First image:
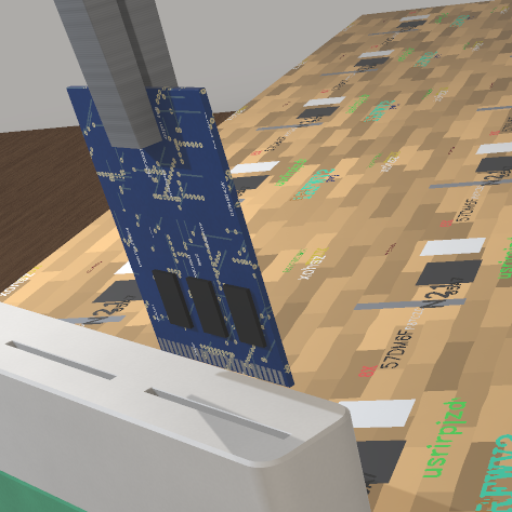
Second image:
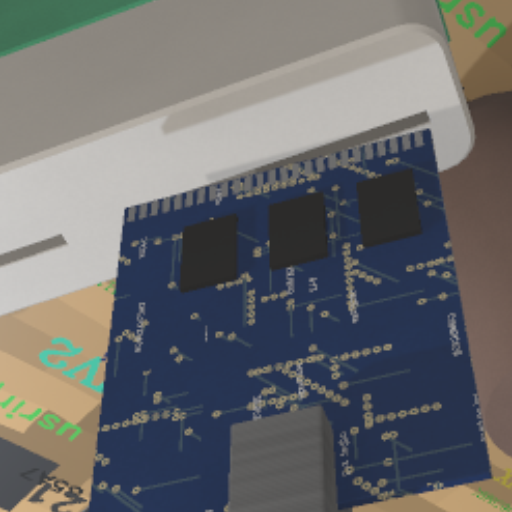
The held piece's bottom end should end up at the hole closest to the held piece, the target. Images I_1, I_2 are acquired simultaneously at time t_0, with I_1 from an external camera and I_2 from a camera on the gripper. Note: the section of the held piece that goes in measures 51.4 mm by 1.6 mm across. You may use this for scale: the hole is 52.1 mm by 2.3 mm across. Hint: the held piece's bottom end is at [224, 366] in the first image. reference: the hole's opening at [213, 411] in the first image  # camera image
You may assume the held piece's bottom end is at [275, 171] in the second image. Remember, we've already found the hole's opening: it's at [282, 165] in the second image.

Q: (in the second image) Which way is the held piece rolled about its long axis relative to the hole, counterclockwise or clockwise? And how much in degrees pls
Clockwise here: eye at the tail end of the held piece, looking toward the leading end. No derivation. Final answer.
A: 3° clockwise

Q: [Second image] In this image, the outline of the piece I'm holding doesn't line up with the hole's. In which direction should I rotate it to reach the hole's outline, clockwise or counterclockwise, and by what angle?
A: Counterclockwise, 3°.

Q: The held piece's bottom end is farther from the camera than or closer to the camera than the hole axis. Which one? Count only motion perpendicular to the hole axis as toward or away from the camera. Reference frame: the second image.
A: Closer

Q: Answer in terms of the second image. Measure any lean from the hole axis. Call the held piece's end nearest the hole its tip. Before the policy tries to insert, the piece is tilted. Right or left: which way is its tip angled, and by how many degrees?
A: Right, 2 degrees

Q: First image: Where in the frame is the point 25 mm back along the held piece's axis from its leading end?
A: [191, 270]

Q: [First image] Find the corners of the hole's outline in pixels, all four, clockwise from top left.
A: [144, 391], [151, 387], [291, 434], [283, 438]

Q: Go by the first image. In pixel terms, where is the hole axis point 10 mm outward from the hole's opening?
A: [203, 374]

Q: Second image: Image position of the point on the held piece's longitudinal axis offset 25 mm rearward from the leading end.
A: [277, 279]

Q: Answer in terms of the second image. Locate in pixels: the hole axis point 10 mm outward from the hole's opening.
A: [285, 201]

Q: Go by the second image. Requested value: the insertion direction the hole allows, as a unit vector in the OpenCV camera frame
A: [-0.07, -0.66, 0.75]

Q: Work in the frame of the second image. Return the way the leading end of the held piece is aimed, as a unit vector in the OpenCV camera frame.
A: [-0.03, -0.69, 0.72]

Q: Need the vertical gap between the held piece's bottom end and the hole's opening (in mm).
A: 9

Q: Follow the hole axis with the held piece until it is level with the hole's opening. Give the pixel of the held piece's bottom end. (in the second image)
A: [272, 138]

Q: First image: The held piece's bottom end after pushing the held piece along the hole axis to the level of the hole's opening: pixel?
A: [233, 401]

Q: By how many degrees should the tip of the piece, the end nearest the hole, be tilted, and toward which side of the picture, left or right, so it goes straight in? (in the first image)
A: 3° to the left

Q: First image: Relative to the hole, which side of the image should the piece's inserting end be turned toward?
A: Left
